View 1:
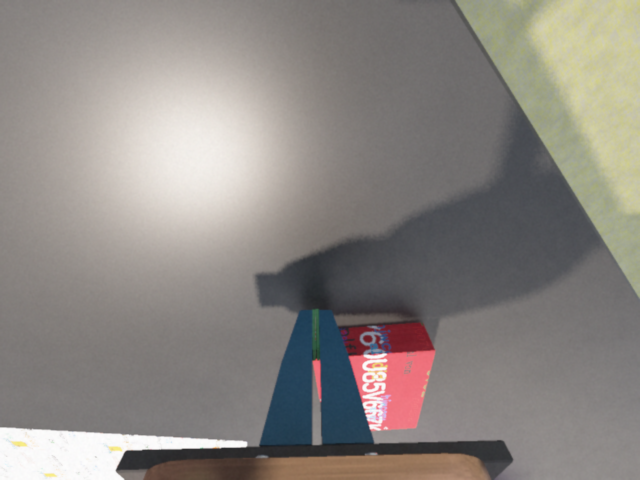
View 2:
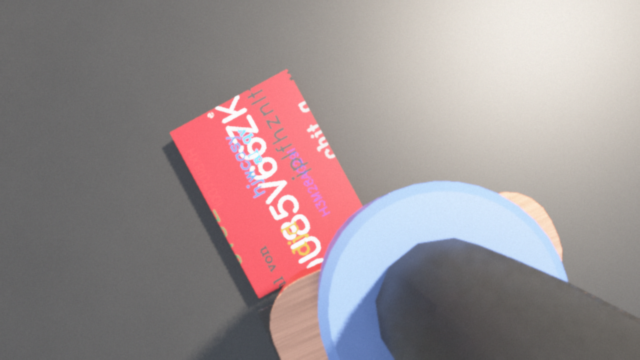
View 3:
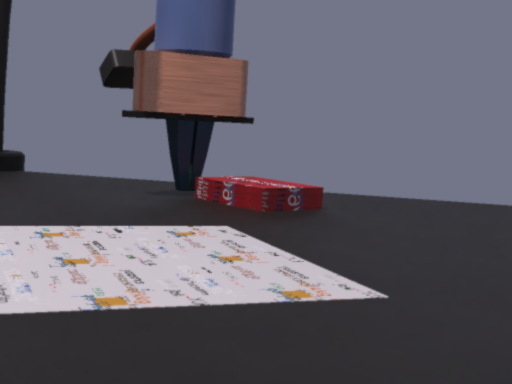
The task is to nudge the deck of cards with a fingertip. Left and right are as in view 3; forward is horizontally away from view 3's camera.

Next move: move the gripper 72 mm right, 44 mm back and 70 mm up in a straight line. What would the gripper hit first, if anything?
The deck of cards
